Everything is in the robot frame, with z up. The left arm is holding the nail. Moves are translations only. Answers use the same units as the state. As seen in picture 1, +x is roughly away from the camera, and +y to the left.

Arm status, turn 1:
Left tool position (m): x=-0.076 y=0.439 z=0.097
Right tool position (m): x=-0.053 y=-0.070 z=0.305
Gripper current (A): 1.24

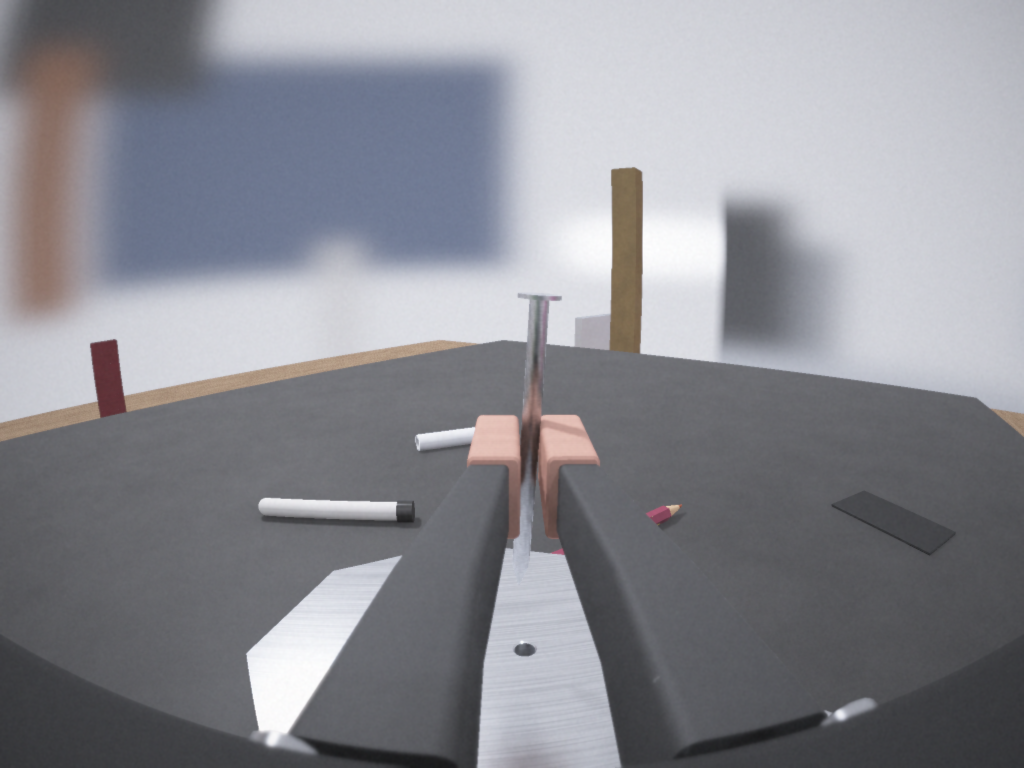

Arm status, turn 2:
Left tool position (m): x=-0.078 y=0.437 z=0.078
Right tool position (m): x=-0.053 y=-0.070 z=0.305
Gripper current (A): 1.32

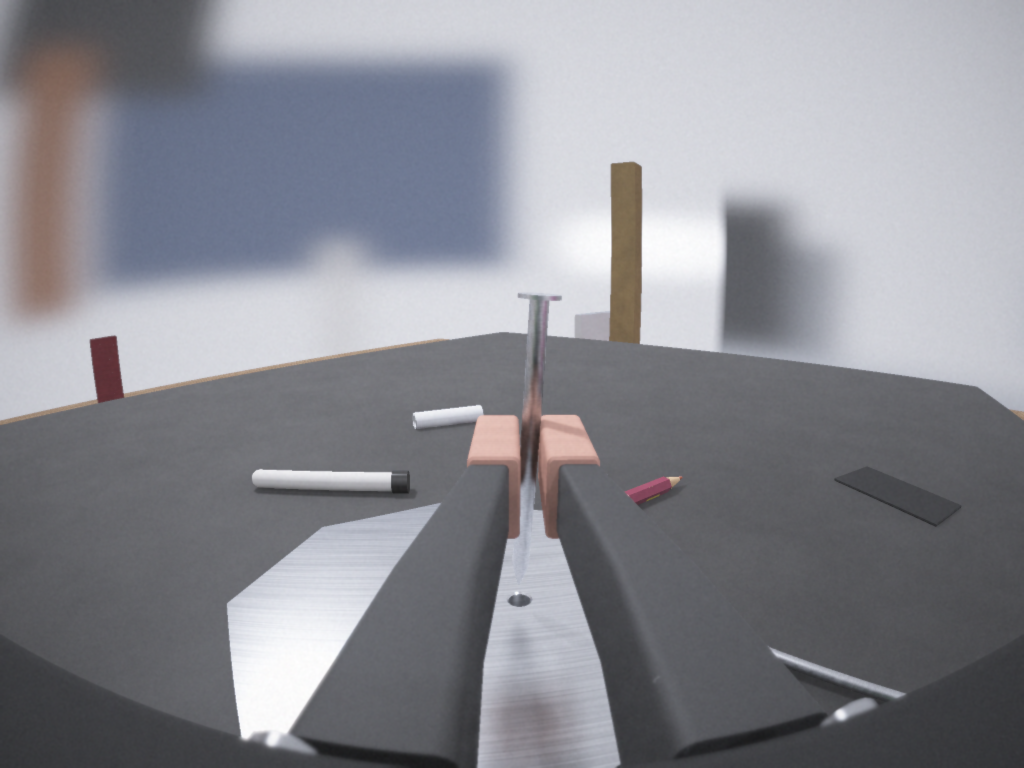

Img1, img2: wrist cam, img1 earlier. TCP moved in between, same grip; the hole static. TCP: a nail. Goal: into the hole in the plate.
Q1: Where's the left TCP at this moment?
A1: x=-0.078 y=0.437 z=0.078
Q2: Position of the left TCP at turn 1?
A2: x=-0.076 y=0.439 z=0.097
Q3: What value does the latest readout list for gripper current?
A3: 1.32 A
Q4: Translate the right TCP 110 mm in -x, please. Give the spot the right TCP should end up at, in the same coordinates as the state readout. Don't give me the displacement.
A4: x=-0.163 y=-0.070 z=0.305
